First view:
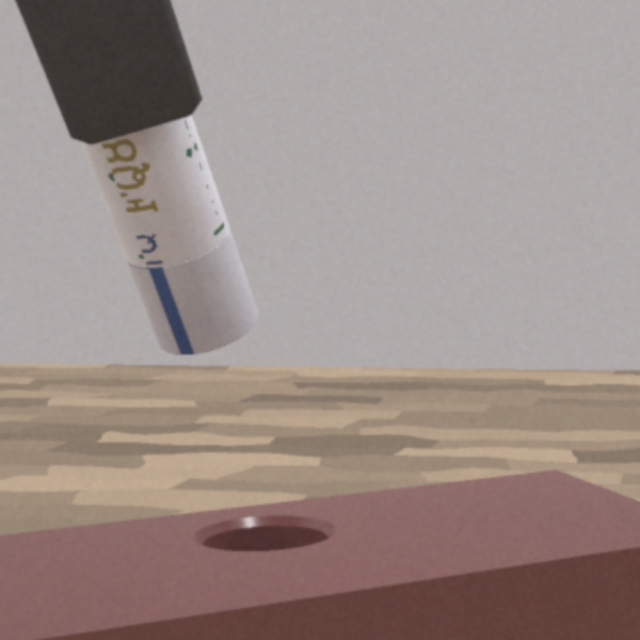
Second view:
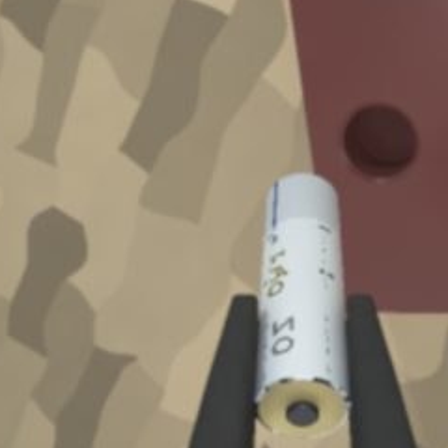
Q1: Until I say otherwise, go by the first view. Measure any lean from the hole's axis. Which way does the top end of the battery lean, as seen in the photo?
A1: Left
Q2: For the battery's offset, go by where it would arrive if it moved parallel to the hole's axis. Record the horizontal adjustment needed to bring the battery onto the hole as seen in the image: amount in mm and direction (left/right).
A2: 7.0 mm right
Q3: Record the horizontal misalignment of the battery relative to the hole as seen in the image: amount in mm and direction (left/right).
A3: 7.0 mm left
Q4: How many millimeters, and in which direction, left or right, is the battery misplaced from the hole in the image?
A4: 7.0 mm, left
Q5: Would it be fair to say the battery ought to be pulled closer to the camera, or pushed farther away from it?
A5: pulled
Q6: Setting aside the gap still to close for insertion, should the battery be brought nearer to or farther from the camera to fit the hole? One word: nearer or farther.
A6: nearer
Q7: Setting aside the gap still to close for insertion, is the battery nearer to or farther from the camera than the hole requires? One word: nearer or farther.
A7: farther
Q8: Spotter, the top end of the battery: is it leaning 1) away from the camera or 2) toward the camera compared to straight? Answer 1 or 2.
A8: 2
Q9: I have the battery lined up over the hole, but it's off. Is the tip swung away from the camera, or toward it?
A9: Away from the camera.
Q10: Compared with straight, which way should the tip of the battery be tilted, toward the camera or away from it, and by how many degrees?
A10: Toward the camera, 20°
